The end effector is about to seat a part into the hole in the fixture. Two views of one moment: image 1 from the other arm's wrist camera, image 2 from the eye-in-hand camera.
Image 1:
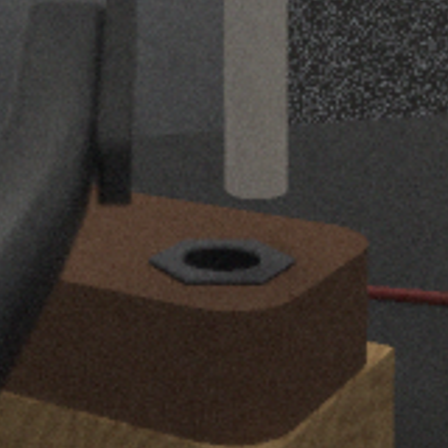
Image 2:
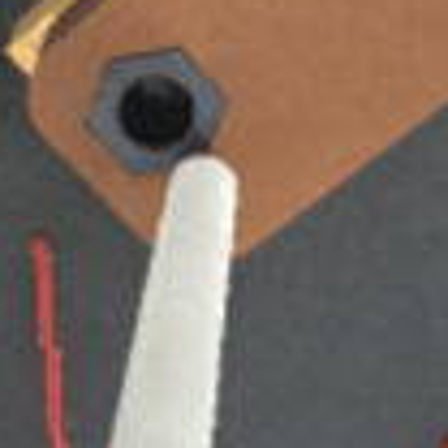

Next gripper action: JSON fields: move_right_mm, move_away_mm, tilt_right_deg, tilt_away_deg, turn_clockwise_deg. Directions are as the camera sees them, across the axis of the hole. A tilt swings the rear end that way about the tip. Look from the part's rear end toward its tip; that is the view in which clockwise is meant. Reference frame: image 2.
{"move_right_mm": -8.2, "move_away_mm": -9.7, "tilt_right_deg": 4, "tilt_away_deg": 2, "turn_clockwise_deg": 0}

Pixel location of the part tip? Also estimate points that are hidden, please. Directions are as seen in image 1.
(256, 188)

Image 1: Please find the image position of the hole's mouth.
(221, 257)

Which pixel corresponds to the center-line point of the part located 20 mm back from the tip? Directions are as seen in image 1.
(256, 82)

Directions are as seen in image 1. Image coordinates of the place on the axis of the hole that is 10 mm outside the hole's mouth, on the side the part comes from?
(221, 201)

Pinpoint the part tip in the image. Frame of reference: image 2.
(202, 187)

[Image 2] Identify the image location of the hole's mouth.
(156, 114)

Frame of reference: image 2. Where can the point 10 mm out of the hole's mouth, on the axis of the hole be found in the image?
(154, 135)

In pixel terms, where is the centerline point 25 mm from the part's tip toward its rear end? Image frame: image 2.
(192, 247)

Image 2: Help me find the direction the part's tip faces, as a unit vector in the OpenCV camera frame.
[0.15, -0.37, 0.92]

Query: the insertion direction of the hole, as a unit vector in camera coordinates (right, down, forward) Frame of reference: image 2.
[0.08, -0.41, 0.91]

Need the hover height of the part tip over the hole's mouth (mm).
9

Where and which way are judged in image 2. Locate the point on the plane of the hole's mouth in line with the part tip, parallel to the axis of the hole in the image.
(202, 165)

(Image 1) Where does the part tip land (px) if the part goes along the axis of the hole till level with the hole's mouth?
(256, 239)

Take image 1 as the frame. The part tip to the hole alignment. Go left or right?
Left

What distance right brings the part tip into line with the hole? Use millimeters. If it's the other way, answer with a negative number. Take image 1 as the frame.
-6
